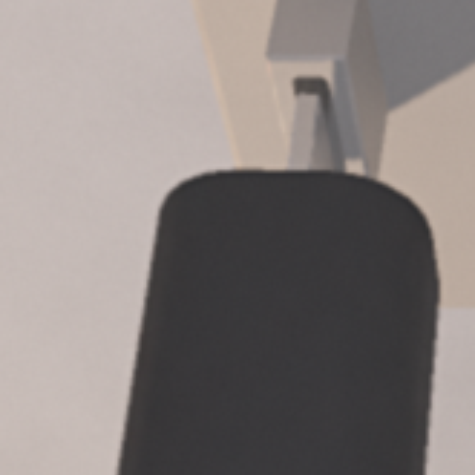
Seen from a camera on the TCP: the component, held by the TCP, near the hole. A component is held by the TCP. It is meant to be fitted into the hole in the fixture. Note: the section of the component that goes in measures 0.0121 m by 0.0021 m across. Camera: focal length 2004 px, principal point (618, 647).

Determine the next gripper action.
Swing the component's back end 3° to the left and 8° nearer to the camera, pivoting on its tip. Roll it 2° anticlockwise, as seen from its back end. Shift the component 1.5 mm further from the camera. Then push it straight in.

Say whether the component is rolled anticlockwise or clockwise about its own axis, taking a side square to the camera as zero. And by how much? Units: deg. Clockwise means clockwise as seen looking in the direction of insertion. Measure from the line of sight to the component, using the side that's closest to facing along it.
anticlockwise, 13°

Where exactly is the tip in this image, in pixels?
(317, 137)

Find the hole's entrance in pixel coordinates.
(321, 133)

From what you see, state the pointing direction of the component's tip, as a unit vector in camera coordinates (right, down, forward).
[0.03, -0.90, 0.44]

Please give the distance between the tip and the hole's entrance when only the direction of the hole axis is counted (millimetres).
2.2 mm

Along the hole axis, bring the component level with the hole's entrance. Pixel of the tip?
(320, 121)
